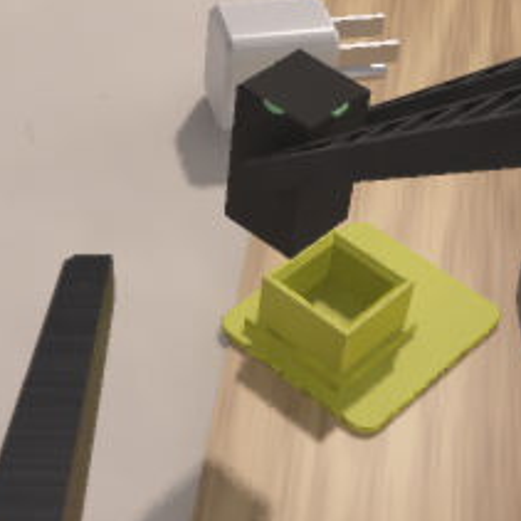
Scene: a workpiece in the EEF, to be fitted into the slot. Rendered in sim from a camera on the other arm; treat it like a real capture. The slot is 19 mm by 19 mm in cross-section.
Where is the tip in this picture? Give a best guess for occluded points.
[285, 218]
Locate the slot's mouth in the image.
[339, 278]
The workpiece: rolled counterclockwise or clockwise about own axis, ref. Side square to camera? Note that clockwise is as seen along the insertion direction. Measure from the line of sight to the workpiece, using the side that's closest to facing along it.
clockwise
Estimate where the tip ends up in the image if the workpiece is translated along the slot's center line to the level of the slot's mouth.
[272, 312]
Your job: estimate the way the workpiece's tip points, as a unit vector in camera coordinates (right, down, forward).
[-0.09, 0.69, 0.72]
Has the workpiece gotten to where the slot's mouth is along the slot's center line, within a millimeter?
no
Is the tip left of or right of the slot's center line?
left
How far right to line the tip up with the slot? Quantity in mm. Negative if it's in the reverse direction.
14
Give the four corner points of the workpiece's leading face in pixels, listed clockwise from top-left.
[226, 216], [281, 179], [344, 220], [290, 259]
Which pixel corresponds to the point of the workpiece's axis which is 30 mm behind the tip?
[302, 101]
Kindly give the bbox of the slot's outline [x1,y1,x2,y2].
[280, 238, 397, 321]
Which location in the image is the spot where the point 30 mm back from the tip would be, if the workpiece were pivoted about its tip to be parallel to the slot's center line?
[302, 101]
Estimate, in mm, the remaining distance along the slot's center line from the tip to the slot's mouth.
28 mm
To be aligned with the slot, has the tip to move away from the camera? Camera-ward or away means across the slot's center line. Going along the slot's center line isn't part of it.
yes
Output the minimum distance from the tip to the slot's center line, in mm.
19 mm
